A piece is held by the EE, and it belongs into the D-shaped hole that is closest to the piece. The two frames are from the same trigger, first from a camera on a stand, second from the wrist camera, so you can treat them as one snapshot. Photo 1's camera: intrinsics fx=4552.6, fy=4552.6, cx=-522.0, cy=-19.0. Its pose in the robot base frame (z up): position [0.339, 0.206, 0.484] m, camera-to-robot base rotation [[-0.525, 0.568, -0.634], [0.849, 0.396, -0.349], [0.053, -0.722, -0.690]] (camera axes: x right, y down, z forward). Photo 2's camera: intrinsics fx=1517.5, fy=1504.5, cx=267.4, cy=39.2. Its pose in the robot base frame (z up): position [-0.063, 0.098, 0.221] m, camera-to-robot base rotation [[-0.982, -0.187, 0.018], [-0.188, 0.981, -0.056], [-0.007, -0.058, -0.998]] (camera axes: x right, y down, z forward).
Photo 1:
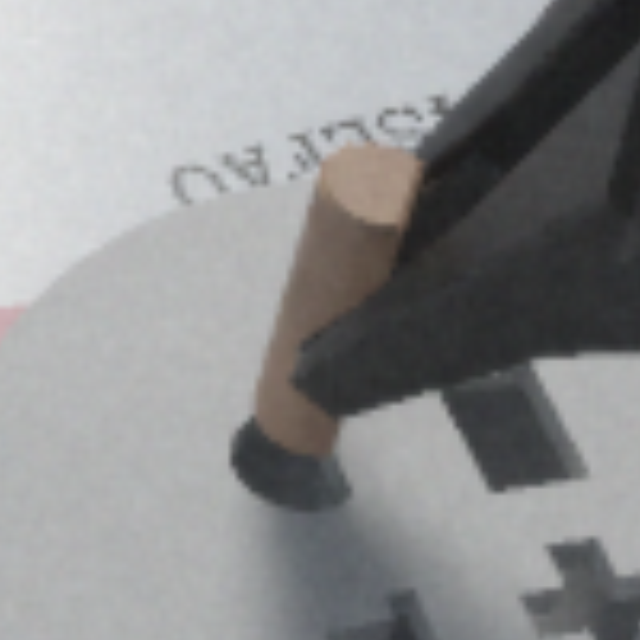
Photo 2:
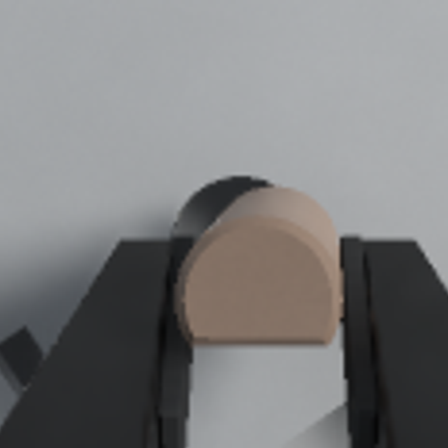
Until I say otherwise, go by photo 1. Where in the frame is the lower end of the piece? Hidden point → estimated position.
(309, 414)
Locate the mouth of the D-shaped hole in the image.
(296, 460)
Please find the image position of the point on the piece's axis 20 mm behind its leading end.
(339, 316)
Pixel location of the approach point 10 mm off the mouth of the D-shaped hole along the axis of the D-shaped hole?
(309, 410)
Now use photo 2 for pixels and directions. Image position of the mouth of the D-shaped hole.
(240, 246)
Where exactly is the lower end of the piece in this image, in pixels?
(275, 248)
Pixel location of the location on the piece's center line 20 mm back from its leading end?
(269, 267)
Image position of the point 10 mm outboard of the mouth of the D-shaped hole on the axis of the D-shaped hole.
(238, 253)
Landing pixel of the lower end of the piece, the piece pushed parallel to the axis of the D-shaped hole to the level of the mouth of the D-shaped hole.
(275, 245)
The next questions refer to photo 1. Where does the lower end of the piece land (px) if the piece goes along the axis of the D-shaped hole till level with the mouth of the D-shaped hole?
(303, 436)
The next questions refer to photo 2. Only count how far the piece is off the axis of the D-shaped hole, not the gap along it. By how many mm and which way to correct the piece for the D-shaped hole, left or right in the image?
4.3 mm left
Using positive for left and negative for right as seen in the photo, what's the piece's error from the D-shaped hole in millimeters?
-4.3 mm
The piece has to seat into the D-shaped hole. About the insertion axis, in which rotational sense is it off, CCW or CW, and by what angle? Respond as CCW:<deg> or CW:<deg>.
CW:34.7
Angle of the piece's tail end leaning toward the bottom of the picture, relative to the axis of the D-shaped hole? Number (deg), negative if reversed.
1.3
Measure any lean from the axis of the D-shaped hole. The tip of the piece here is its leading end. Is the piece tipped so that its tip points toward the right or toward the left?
Its tip points toward the right.
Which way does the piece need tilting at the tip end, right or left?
Left
